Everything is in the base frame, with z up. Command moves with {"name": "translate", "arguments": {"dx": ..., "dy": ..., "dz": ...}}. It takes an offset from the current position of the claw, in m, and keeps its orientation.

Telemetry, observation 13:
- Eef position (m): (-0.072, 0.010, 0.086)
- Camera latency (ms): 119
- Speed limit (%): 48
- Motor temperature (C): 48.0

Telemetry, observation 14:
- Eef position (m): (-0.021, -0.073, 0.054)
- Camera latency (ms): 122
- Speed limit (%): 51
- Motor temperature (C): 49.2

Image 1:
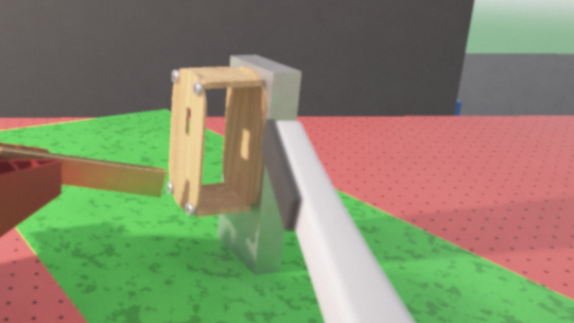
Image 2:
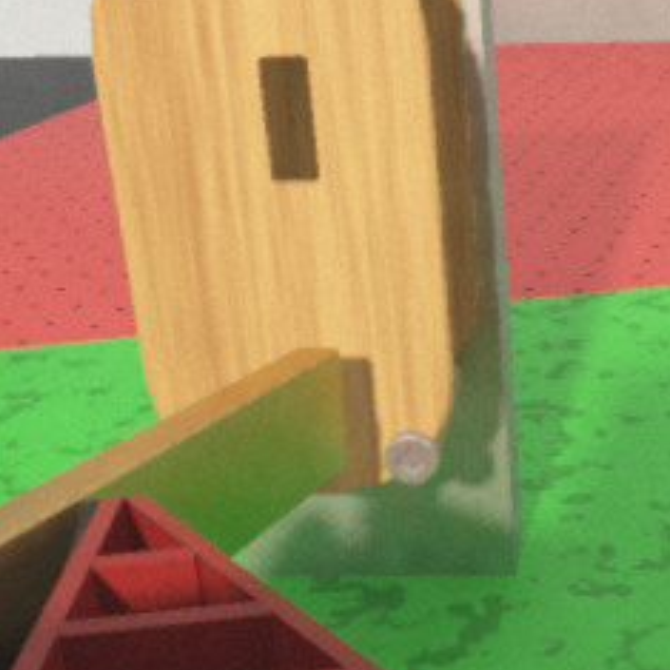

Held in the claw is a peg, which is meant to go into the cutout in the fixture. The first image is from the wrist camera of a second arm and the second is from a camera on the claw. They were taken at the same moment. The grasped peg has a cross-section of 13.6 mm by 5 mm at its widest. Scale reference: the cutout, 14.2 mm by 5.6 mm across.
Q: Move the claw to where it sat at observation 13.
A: {"name": "translate", "arguments": {"dx": -0.051, "dy": 0.083, "dz": 0.032}}

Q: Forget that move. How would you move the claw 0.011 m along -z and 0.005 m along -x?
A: {"name": "translate", "arguments": {"dx": -0.005, "dy": 0.000, "dz": -0.011}}
